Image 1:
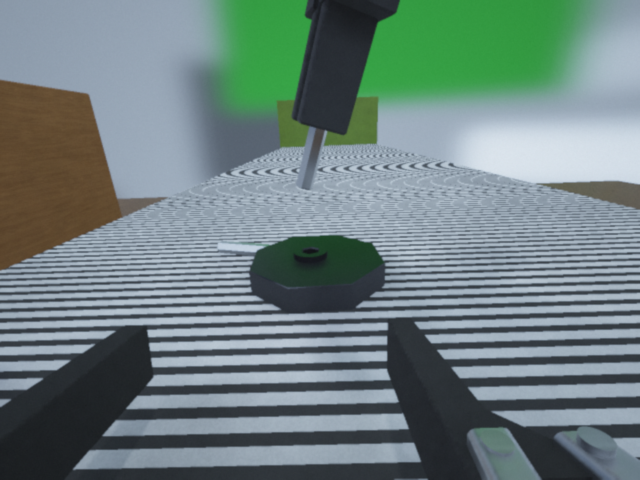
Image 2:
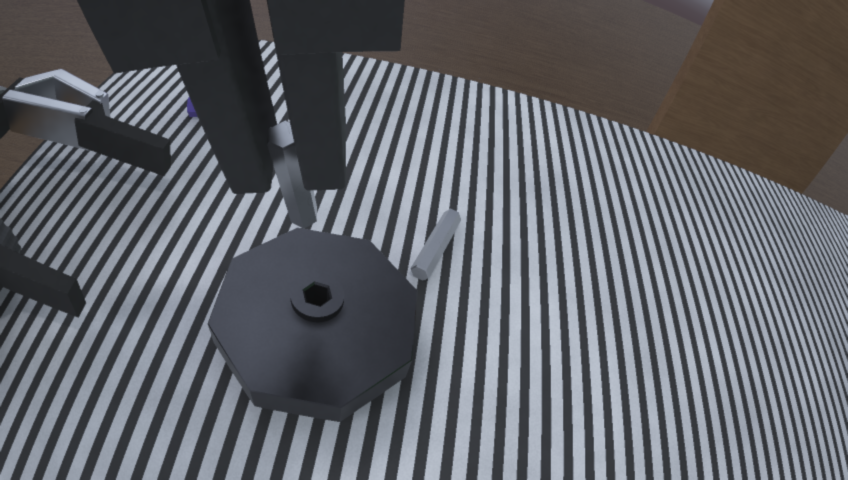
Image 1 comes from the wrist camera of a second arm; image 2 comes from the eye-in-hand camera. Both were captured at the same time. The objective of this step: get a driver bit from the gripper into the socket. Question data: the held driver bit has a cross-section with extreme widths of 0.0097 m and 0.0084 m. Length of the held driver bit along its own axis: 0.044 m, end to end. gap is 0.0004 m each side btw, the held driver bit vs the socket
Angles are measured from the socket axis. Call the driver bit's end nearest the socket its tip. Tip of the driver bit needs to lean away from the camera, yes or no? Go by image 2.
No

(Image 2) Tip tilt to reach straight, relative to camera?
16° toward the camera.

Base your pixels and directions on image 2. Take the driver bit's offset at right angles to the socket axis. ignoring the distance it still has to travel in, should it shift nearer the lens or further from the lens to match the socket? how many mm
nearer the lens, 2.7 mm

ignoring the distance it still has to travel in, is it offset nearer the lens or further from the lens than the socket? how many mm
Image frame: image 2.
further from the lens, 2.7 mm

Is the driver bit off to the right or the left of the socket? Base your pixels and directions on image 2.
It's off to the left.

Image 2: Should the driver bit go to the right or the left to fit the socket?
It should go to the right.

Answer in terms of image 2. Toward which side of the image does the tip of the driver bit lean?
Right

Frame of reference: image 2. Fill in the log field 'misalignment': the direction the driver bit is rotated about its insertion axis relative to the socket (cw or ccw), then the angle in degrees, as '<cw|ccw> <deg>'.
cw 12

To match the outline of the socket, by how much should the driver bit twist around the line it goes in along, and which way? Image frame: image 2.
Anticlockwise, 12°.
